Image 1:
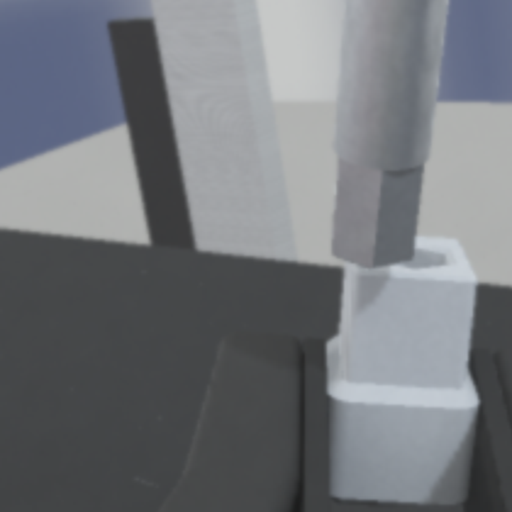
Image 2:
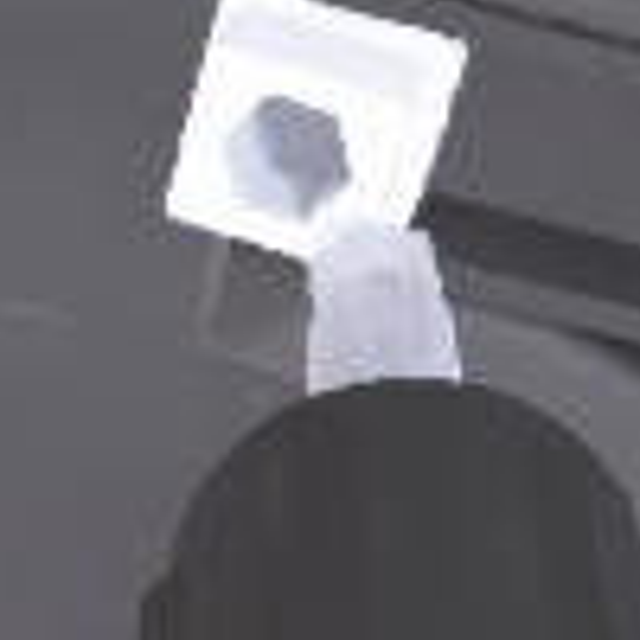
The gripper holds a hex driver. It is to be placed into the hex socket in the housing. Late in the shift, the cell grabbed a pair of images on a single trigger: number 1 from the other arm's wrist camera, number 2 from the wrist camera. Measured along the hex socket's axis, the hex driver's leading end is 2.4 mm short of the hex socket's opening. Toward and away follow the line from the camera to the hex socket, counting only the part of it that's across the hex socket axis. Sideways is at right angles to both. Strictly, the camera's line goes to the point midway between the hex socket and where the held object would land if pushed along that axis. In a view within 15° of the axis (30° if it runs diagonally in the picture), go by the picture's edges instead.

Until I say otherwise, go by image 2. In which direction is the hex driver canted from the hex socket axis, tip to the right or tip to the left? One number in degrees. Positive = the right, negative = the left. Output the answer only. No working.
-10
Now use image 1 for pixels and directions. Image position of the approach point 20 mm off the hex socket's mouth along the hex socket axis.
(429, 49)
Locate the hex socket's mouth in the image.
(409, 253)
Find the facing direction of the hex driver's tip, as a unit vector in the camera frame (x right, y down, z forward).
[-0.06, 0.89, 0.45]
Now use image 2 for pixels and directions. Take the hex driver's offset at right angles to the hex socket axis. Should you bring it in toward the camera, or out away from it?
In toward the camera
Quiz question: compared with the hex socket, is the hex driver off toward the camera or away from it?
Away from it
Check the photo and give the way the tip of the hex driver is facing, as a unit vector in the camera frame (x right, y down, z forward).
[0.02, -0.43, 0.90]
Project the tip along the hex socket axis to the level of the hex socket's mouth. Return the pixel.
(381, 263)
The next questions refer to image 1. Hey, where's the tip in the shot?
(371, 250)
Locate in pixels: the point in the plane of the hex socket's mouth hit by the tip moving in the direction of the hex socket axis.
(369, 275)
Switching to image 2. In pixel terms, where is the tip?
(376, 275)
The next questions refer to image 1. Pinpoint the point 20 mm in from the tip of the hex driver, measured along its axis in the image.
(392, 41)
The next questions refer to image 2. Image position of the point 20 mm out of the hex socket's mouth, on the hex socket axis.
(227, 260)
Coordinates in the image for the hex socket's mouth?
(285, 161)
